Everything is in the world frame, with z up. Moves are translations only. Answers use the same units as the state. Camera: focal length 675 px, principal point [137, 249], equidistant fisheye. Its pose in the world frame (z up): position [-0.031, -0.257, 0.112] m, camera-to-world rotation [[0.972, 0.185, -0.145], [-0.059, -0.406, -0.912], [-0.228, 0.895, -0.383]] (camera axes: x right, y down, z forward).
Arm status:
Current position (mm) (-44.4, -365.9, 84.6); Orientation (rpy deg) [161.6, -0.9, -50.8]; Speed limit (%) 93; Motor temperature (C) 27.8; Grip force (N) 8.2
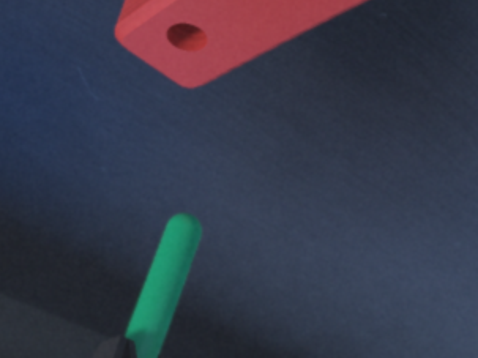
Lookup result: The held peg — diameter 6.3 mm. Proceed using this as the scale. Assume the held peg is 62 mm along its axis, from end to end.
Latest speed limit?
93%

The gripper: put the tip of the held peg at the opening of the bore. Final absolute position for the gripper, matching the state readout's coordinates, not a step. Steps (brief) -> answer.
Now at (-44.4, -365.9, 84.6)
Move by (-4.8, 22.1, -21.5)
x: -44.4 - 4.8 = -49.2
y: -365.9 + 22.1 = -343.8
z: 84.6 - 21.5 = 63.1
=> (-49.2, -343.8, 63.1)

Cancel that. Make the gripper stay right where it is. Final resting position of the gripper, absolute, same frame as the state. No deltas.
(-44.4, -365.9, 84.6)
